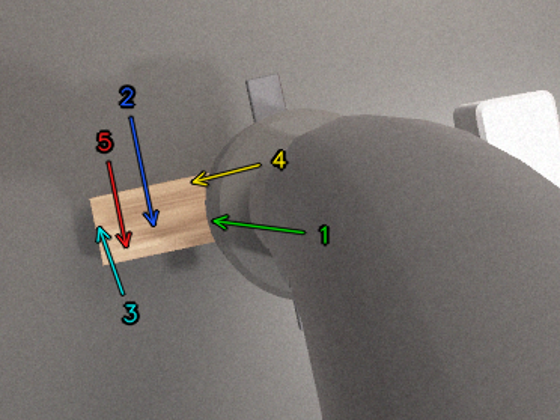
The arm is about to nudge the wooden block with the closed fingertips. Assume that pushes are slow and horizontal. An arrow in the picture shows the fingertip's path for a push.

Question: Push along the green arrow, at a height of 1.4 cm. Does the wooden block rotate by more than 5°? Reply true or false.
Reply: false
